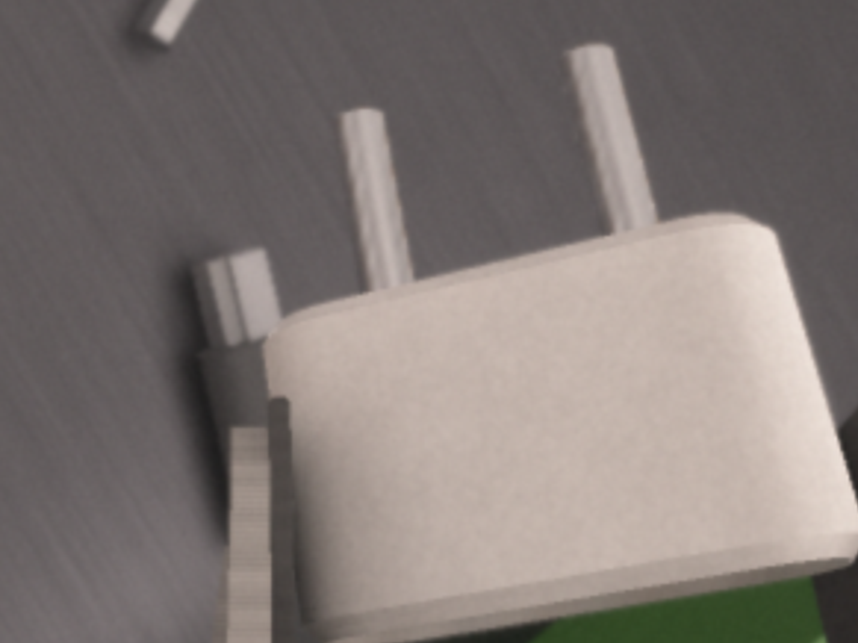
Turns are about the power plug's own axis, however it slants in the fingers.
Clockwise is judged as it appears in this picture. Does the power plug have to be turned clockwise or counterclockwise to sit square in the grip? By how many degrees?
22° clockwise
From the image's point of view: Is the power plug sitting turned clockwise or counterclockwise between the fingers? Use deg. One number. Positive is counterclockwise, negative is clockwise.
22
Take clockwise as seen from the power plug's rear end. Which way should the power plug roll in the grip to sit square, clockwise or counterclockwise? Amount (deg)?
22° clockwise
